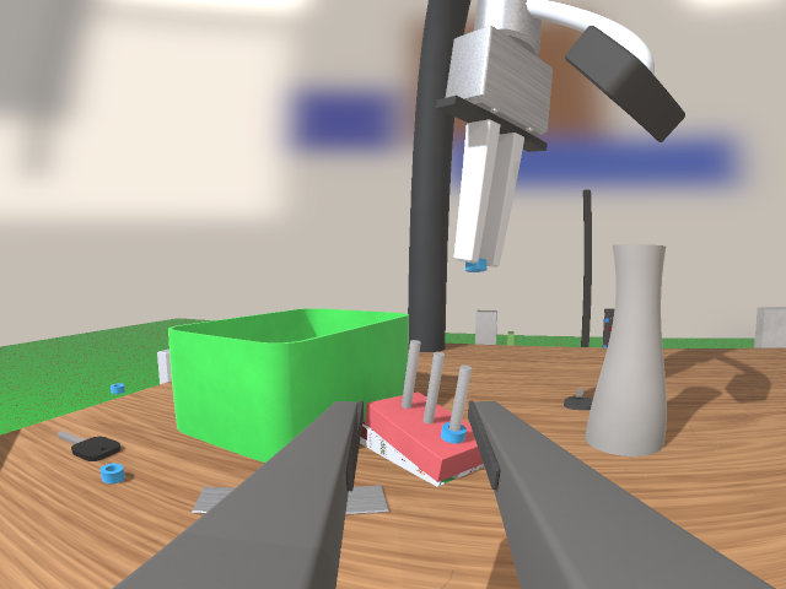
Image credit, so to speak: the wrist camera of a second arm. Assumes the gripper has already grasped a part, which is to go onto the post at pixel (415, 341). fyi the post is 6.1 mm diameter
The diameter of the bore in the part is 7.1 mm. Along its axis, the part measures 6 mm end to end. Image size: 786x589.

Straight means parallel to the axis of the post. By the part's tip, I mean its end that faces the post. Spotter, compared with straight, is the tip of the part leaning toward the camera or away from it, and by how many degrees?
Toward the camera, 19°
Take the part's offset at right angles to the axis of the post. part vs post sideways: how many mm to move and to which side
29.8 mm, left
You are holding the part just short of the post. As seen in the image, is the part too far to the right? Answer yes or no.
Yes
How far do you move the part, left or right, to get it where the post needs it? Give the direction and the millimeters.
29.8 mm left
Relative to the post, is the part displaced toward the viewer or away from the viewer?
Away from the viewer
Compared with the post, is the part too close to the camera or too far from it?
Too far
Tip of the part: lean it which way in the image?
Left
